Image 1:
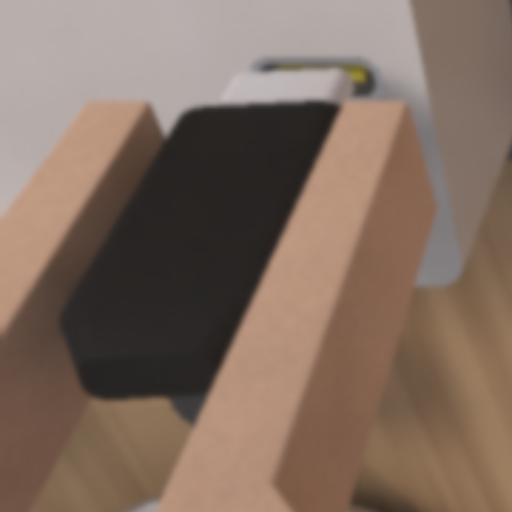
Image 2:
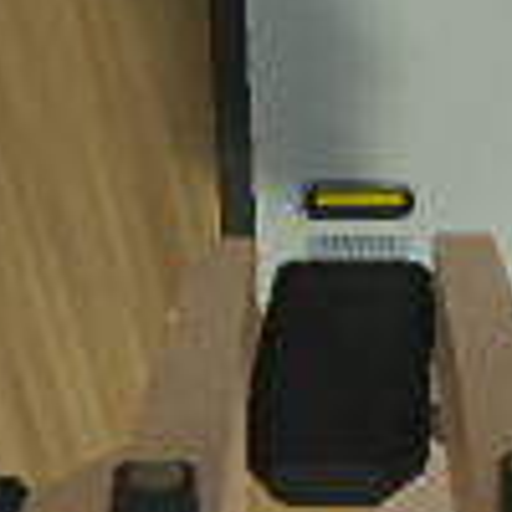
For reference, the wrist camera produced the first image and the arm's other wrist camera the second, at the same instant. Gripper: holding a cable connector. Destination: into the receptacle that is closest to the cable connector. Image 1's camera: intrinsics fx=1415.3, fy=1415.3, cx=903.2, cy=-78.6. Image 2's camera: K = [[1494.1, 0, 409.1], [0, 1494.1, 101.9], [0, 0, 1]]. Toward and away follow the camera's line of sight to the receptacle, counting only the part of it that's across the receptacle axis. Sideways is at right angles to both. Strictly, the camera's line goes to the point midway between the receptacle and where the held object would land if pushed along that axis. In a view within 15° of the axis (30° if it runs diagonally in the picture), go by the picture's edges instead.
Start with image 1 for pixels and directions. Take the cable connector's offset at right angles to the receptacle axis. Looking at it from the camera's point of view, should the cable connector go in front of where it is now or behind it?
behind
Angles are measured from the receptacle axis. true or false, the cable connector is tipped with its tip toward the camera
false
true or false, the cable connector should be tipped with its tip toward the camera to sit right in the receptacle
true
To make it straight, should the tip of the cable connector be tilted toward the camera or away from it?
The tip should be tilted 3° toward the camera.
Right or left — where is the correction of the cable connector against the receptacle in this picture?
Right
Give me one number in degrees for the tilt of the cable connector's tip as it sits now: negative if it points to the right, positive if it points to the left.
+4°
